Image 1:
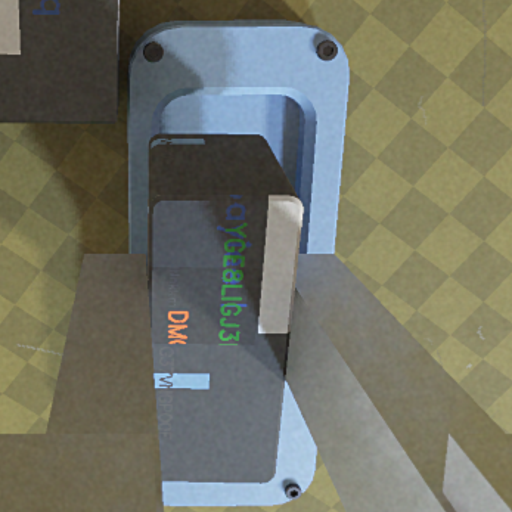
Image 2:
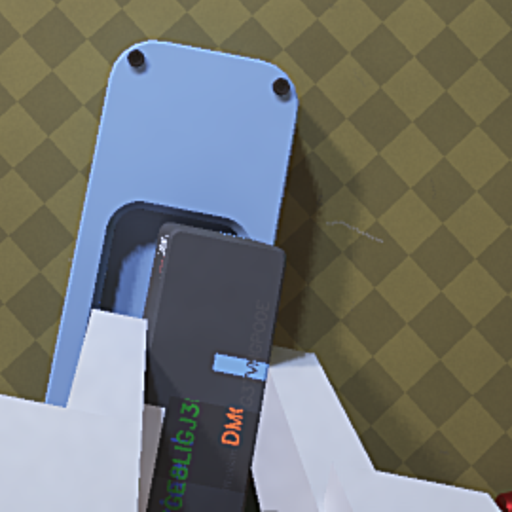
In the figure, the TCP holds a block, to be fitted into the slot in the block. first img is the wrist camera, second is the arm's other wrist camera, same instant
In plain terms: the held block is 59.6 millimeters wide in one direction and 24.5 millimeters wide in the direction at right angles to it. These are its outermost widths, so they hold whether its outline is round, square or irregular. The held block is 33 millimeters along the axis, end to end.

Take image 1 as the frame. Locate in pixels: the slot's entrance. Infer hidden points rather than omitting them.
(229, 241)
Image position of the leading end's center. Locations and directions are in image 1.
(202, 260)
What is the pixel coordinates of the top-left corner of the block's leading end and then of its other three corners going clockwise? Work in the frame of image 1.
(151, 135), (264, 136), (246, 369), (149, 367)
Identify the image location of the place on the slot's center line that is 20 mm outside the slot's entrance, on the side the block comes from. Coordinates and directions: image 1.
(244, 281)
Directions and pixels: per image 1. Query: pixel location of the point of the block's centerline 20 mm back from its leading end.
(210, 312)
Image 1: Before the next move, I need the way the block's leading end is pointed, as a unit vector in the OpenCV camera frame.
[0.03, -0.35, 0.94]
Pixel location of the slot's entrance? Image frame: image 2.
(157, 356)
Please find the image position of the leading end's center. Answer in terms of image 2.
(187, 358)
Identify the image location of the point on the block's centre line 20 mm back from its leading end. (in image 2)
(196, 376)
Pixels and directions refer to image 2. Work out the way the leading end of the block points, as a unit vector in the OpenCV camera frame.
[-0.06, 0.16, 0.99]
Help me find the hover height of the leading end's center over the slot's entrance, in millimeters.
5.1
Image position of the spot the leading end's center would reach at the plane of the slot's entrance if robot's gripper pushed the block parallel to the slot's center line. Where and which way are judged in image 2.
(186, 352)
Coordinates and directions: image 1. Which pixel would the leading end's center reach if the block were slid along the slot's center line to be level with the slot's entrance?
(199, 251)
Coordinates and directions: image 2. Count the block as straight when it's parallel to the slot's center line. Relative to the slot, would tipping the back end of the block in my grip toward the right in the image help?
No
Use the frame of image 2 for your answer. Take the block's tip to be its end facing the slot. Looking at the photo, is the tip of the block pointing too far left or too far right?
It's pointing too far left.
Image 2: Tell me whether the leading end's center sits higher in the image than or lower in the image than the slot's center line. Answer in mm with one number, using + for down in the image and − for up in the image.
-1.0
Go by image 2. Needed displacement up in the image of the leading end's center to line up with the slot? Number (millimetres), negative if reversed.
-1.0
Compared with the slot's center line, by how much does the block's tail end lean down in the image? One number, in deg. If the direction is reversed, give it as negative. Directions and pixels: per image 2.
-4.2
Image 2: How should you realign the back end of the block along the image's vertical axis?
Tilt it down
